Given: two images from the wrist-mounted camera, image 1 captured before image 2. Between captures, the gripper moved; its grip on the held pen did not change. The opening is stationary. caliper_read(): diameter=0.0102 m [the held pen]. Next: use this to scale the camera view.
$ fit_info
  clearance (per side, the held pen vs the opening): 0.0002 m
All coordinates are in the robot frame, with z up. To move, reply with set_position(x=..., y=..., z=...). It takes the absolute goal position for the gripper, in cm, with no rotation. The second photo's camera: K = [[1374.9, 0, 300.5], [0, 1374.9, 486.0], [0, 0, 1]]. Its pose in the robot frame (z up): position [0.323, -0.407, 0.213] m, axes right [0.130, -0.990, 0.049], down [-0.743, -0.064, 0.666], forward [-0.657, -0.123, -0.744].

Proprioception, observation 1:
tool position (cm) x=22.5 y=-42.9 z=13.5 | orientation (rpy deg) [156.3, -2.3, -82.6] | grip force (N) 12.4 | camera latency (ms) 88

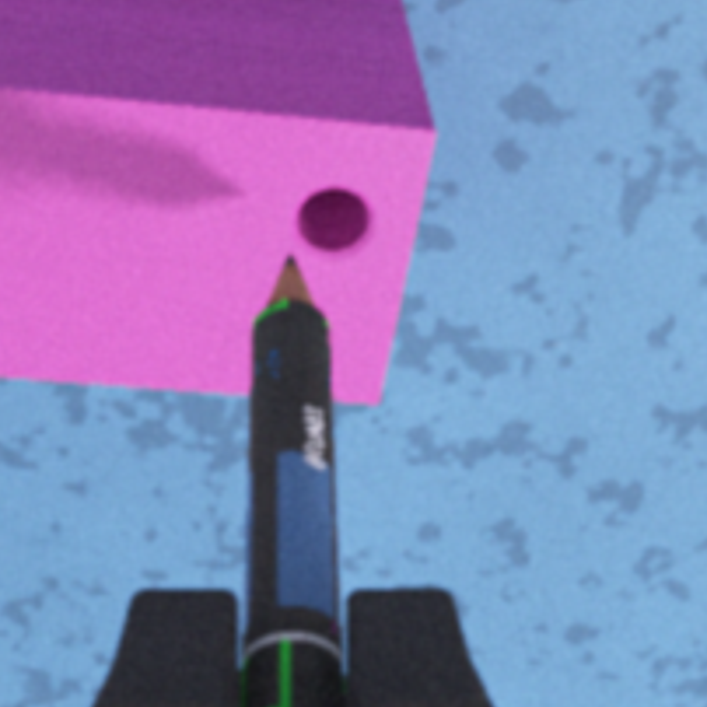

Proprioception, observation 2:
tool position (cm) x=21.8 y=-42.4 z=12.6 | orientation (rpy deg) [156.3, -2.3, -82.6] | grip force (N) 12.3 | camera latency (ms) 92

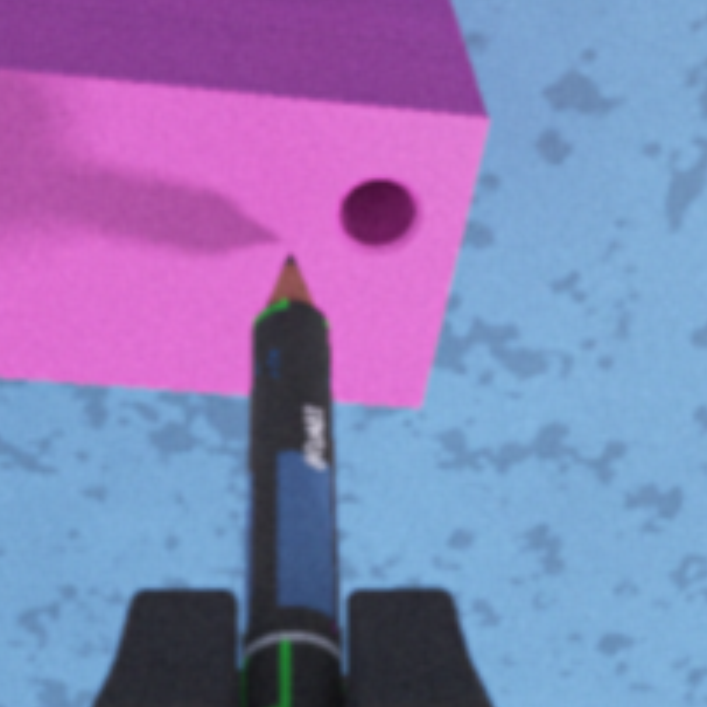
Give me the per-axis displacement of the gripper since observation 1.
x=-0.7 y=0.5 z=-0.9
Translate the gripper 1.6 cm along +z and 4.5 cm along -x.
set_position(x=17.3, y=-42.4, z=14.2)
